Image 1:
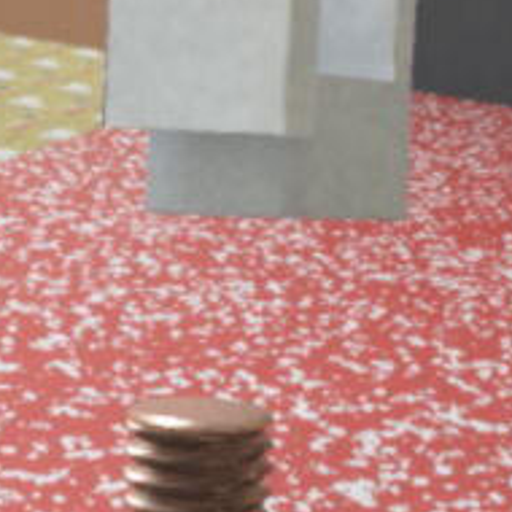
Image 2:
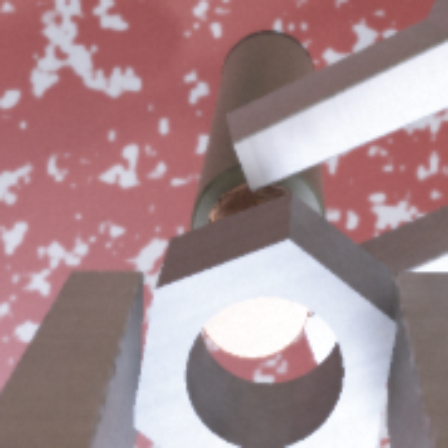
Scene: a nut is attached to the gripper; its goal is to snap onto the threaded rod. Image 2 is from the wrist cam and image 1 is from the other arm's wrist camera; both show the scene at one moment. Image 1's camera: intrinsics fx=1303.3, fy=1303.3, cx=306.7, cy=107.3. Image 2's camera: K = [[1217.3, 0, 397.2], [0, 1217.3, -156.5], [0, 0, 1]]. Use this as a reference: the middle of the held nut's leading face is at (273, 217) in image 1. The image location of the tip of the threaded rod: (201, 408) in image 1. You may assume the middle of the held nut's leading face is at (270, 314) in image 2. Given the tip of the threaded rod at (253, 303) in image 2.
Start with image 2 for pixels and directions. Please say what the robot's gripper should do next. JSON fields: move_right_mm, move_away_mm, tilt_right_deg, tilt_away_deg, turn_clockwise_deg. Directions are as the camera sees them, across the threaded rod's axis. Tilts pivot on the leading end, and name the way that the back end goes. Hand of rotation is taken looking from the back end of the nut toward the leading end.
{"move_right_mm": -2.1, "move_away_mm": 7.9, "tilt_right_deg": 2, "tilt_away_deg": -1, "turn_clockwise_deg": 0}
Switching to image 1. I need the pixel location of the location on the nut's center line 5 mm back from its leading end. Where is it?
(275, 169)
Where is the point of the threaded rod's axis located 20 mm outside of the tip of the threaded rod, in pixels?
(210, 218)
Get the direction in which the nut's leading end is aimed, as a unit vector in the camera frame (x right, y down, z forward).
[-0.03, 1.00, -0.09]
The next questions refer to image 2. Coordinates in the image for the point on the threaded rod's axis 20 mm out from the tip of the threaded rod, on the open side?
(249, 378)
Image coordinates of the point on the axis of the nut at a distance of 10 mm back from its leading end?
(266, 357)
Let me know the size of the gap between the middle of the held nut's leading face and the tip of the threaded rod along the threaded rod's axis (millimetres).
21 mm
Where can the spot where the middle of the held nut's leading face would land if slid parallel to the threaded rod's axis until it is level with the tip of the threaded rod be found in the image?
(272, 245)
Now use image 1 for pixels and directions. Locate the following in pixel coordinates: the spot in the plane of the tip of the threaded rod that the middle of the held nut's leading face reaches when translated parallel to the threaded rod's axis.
(264, 419)
